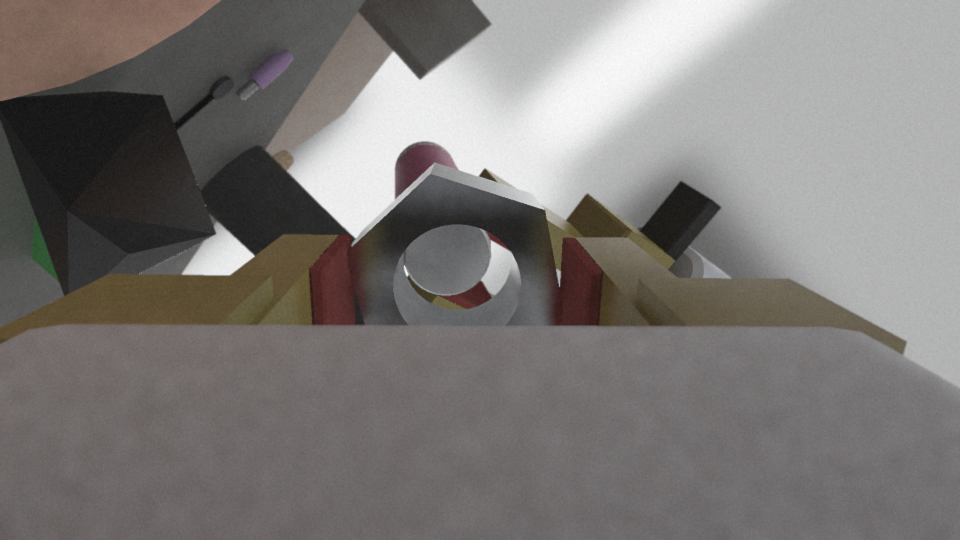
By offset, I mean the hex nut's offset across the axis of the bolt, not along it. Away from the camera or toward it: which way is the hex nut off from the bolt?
toward
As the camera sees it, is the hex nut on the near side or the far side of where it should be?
the near side
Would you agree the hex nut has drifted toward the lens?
Yes
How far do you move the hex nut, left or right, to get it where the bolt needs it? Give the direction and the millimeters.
2.0 mm left
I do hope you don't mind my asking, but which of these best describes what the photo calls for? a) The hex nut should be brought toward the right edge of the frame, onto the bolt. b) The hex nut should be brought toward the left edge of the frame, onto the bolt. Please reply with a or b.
b
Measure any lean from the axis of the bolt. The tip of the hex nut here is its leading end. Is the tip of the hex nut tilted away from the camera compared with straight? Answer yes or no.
yes
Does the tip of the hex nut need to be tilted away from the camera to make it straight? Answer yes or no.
no
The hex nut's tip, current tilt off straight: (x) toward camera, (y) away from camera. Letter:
y
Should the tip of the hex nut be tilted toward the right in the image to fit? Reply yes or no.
no
